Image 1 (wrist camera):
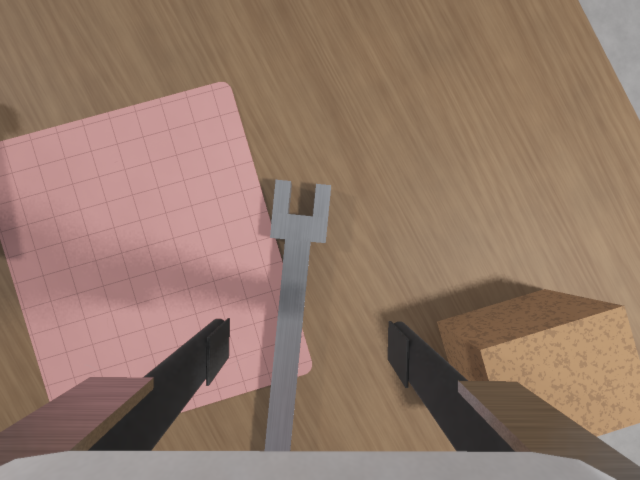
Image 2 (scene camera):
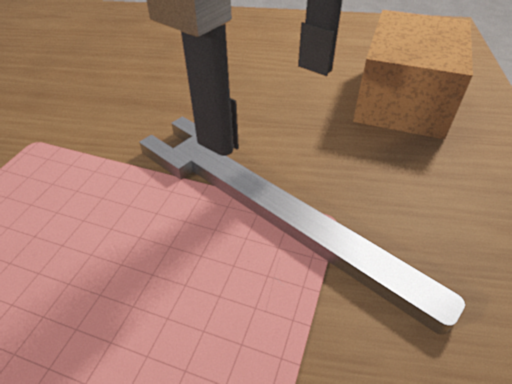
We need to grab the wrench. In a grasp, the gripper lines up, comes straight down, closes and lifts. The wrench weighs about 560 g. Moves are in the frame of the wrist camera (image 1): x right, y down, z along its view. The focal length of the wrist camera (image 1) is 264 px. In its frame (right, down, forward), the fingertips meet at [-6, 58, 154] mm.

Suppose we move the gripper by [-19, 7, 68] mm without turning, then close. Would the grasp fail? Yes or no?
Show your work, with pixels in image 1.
Open fingertips: [235, 315] and [344, 317]
Their height above the table: 5 mm
Way in: clear.
The fingers overlap it by 7 mm from their tips.
Width at the pads: 21 mm
Once gripped, the pads press on it head-on.
Weight: about 560 g
Center of mass: [290, 317], 0 mm horizontally from the middle of where it's gripped
The pads can hold that.
Answer: No

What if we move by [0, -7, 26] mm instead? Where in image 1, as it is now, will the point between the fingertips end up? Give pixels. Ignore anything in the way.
[311, 314]

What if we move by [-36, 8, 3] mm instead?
[248, 349]

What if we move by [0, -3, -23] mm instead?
[307, 349]

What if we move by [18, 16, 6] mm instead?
[340, 362]

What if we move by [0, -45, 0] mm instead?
[309, 262]

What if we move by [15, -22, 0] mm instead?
[334, 300]

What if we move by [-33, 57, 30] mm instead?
[264, 404]
